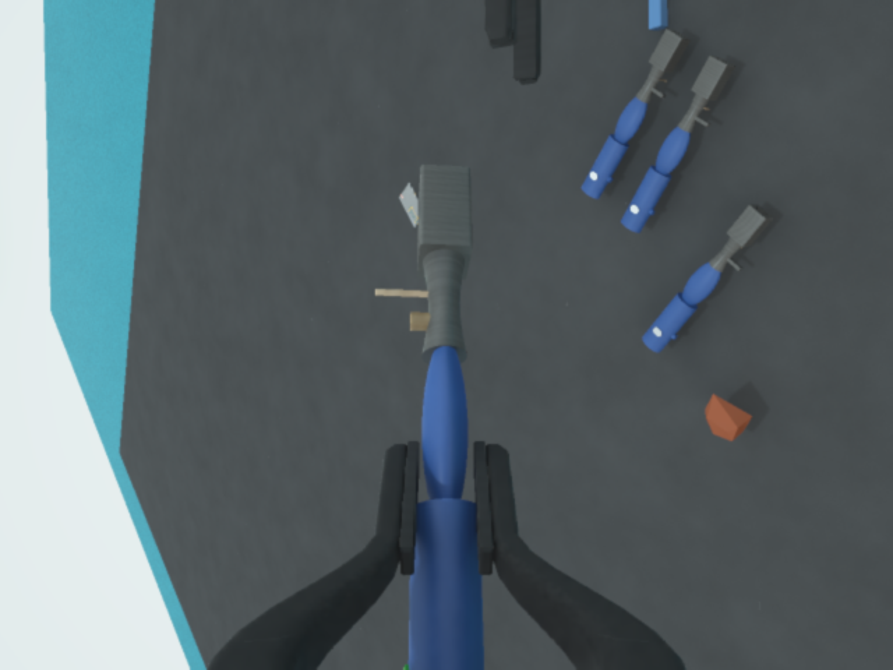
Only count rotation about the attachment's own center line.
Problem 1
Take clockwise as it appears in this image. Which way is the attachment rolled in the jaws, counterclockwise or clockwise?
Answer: Clockwise

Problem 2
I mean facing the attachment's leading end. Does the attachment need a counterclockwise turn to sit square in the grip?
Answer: No
